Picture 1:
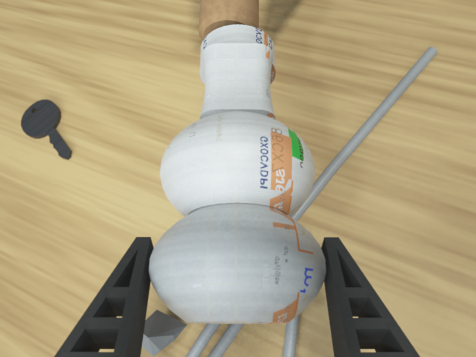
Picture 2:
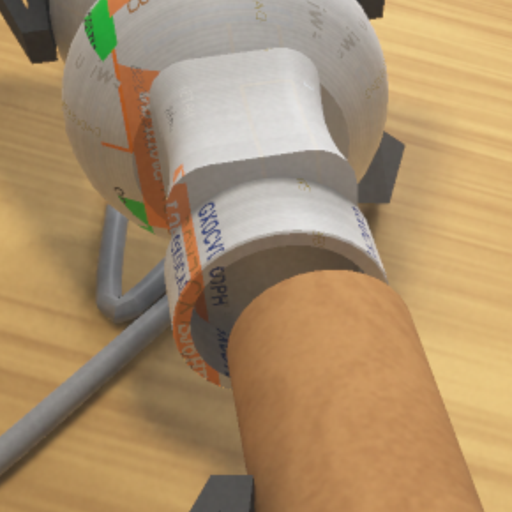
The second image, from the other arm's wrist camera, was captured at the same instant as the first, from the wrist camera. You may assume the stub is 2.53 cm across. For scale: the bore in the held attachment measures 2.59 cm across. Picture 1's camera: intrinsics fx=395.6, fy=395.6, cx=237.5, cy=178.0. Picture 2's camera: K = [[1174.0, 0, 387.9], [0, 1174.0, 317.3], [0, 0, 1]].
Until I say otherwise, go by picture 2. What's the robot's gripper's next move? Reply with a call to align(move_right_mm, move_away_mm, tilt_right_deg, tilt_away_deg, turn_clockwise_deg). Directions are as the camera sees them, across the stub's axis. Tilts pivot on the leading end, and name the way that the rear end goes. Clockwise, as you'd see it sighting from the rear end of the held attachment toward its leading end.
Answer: align(4.0, -0.3, 0, 4, 0)
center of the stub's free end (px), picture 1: (228, 37)
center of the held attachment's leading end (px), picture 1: (237, 50)
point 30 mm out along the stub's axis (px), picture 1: (226, 101)
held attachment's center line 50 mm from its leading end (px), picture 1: (237, 160)
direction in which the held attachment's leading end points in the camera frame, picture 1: [0.00, -0.93, 0.36]
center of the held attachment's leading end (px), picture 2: (284, 318)
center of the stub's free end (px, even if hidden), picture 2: (319, 336)
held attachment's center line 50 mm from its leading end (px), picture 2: (233, 120)
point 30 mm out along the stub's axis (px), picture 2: (285, 213)
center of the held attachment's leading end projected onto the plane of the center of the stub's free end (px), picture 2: (291, 345)
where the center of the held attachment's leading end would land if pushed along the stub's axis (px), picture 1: (238, 38)
